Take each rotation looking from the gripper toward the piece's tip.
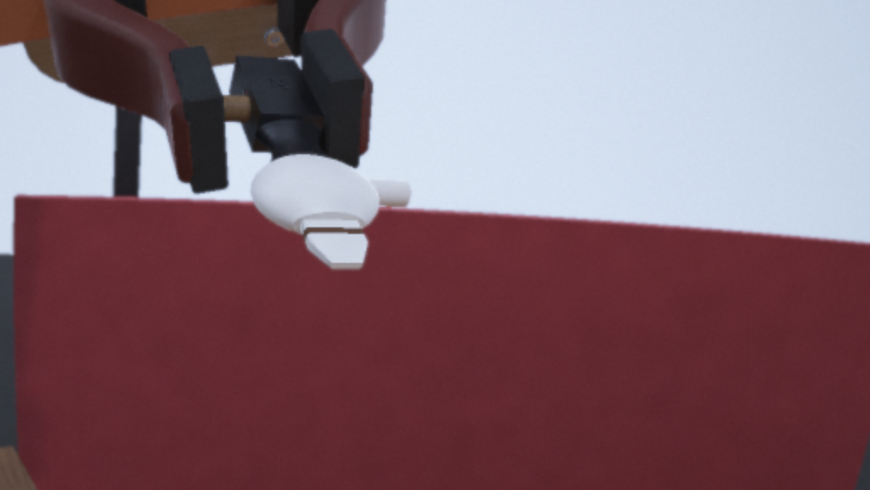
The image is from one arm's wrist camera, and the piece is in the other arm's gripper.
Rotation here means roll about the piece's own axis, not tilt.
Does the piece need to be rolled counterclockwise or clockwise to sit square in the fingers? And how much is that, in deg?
13° clockwise
